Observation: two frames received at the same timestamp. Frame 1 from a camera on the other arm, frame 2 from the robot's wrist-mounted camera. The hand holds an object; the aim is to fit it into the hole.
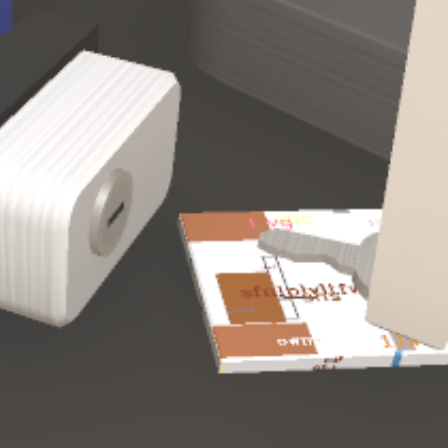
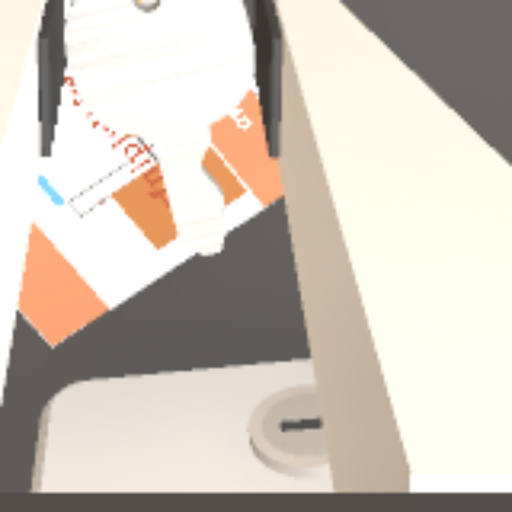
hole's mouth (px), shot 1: (115, 214)
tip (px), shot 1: (258, 240)
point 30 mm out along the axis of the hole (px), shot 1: (245, 252)
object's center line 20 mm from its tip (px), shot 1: (348, 259)
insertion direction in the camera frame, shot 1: [-0.91, -0.32, 0.26]
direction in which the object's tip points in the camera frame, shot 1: [-0.95, -0.24, 0.18]
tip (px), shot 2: (212, 250)
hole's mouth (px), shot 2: (309, 424)
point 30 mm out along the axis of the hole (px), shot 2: (293, 256)
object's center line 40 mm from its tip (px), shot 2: (151, 14)
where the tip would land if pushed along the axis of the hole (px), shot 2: (230, 412)
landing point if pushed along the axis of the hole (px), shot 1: (136, 204)

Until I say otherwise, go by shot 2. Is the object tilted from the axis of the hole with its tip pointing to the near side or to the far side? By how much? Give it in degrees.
0°

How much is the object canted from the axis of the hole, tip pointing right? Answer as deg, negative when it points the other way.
+7

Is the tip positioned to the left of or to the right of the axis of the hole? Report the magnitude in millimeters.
left, 12.2 mm

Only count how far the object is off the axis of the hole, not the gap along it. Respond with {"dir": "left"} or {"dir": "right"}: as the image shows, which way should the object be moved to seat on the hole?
{"dir": "right"}

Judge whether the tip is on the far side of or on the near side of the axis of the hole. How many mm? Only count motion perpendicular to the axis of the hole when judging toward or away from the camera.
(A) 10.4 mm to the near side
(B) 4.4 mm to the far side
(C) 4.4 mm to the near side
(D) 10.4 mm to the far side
B
